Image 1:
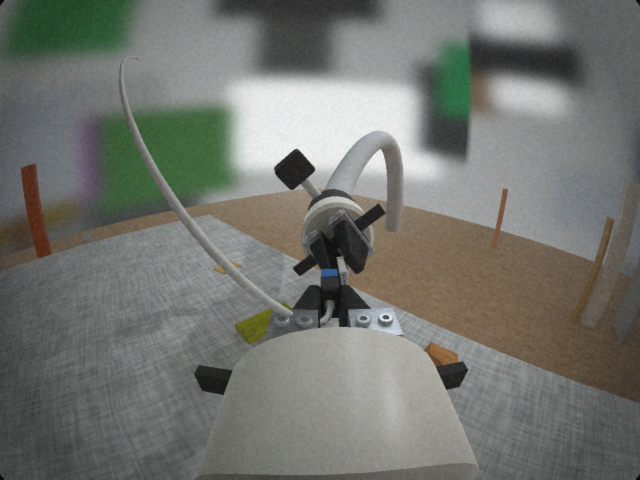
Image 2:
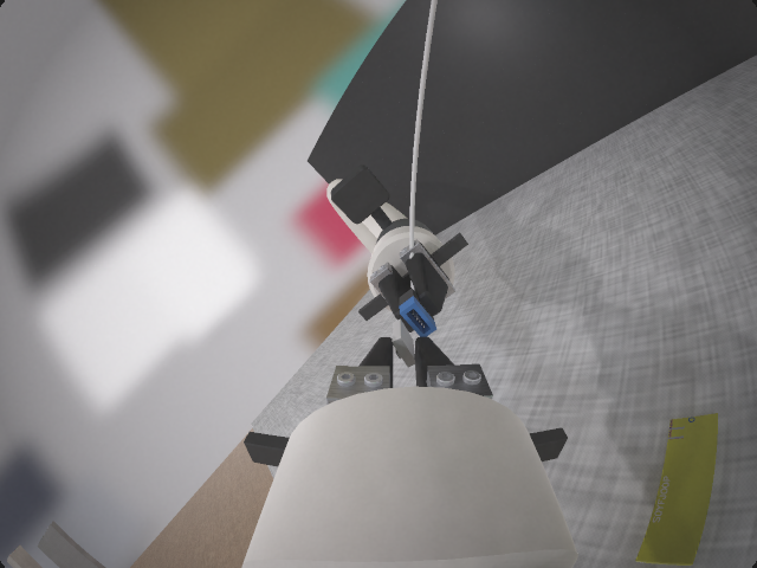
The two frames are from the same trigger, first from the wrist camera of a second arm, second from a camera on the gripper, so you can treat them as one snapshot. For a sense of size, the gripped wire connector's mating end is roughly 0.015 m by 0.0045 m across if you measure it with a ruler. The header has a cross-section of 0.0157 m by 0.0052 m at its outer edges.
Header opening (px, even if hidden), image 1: (328, 283)
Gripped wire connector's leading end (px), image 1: (344, 282)
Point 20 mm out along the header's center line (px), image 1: (328, 269)
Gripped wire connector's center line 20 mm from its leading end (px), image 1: (342, 268)
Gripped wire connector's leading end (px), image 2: (403, 331)
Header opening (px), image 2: (418, 321)
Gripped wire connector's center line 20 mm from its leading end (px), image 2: (404, 350)
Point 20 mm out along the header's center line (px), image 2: (421, 340)
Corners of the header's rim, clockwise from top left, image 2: (405, 314), (413, 308), (431, 328), (423, 334)
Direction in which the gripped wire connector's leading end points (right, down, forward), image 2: [0.05, -0.32, 0.95]
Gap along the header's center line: 0 mm
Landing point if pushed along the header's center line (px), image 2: (403, 331)
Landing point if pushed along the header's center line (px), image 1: (344, 282)
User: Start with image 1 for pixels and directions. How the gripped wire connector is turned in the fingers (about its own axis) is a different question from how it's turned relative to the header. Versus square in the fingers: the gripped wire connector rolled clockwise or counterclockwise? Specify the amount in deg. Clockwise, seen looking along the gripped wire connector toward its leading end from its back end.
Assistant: Counterclockwise, 28 degrees
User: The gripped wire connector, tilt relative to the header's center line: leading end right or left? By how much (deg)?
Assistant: 0 degrees
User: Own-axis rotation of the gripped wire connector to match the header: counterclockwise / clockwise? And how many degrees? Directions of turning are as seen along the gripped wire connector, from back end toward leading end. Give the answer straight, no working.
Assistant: Counterclockwise, 10 degrees
